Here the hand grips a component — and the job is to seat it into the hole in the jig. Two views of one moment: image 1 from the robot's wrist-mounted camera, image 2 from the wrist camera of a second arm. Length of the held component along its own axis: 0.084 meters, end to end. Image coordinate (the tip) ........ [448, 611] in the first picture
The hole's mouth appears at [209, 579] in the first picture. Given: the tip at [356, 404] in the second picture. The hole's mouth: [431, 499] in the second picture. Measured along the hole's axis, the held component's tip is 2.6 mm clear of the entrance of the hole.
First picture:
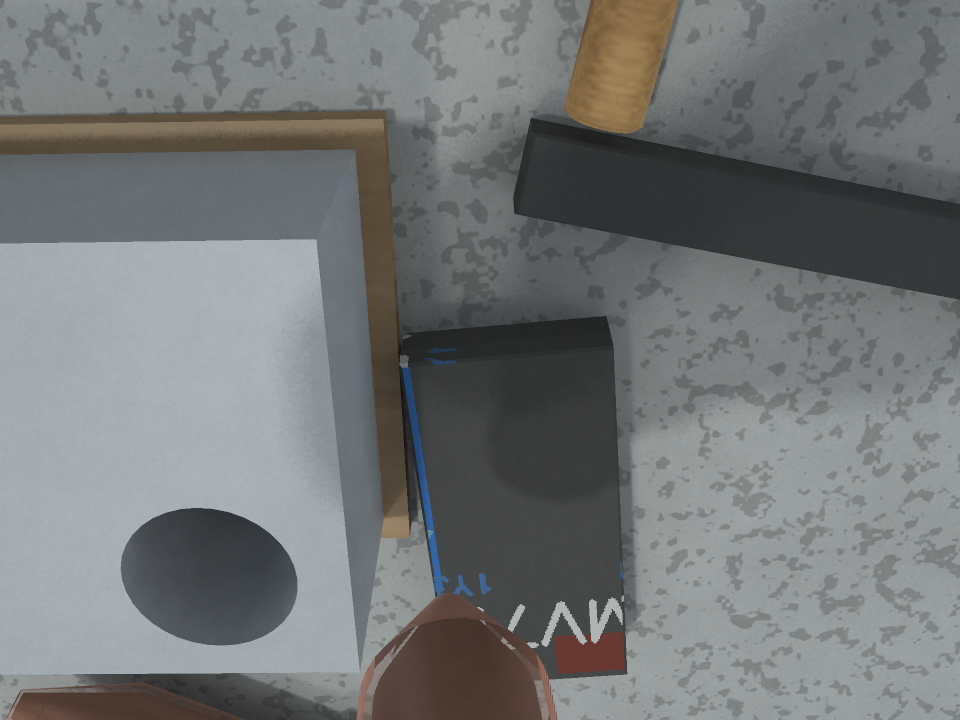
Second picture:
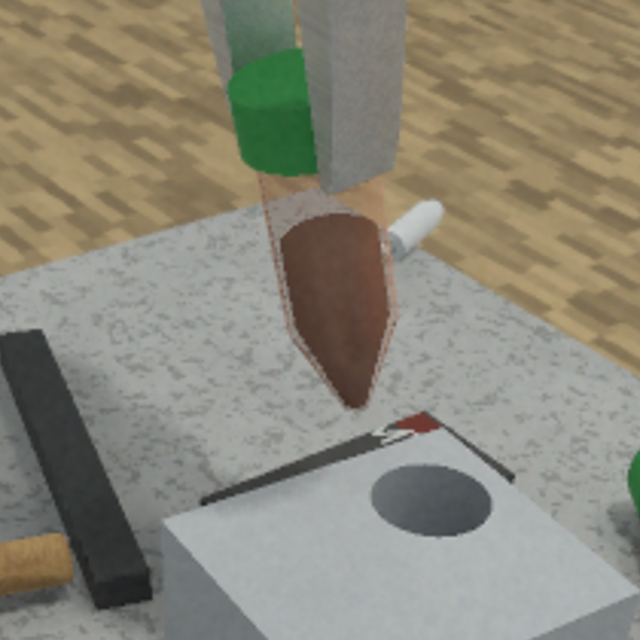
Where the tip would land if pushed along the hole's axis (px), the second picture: [355, 412]
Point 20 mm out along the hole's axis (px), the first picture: [175, 669]
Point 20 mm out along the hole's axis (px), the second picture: [440, 428]
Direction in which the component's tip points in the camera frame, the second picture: [0.13, 0.70, 0.70]
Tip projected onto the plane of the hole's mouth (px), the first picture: [449, 600]
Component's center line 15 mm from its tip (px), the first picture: [452, 664]

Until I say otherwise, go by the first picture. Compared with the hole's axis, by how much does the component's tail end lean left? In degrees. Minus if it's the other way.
-1.7
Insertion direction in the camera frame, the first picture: [0.01, -0.47, 0.88]

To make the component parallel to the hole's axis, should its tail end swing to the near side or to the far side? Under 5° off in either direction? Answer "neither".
Far side

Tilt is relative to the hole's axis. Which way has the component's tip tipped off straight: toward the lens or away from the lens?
Away from the lens, by 11.9°.
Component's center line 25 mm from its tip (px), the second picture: [342, 318]
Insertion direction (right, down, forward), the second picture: [-0.07, 0.74, 0.67]

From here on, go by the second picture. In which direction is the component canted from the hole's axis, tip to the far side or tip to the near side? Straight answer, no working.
Far side
